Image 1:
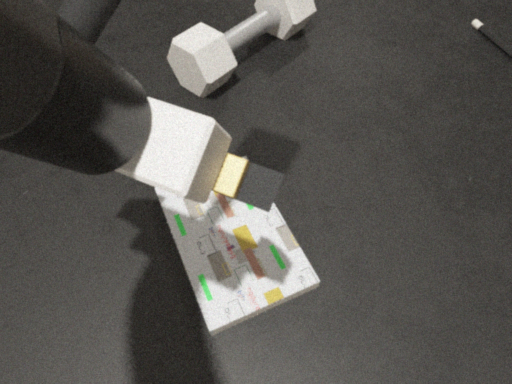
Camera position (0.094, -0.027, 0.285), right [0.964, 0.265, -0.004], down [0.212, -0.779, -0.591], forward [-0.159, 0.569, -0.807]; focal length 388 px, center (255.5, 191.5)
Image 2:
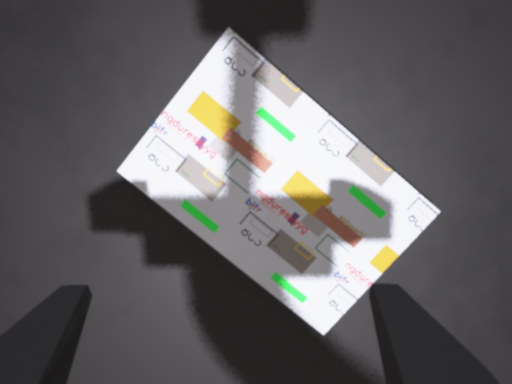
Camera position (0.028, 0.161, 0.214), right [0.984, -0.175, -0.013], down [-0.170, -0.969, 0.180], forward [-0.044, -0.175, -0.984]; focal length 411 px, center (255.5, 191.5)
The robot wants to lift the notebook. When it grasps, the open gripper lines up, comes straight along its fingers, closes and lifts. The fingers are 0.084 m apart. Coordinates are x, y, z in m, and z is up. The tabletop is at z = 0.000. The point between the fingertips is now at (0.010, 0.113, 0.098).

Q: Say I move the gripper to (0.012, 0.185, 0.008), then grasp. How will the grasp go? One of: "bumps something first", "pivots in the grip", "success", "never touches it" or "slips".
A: slips

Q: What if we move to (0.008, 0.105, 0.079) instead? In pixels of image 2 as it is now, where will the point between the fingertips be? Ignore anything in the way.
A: (231, 288)

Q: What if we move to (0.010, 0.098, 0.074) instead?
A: (242, 300)

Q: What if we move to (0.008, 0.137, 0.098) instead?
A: (206, 212)

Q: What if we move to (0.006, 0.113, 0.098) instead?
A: (216, 291)

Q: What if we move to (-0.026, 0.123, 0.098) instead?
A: (104, 277)

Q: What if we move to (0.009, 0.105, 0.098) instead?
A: (230, 314)

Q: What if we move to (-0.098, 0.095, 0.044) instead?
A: (8, 315)
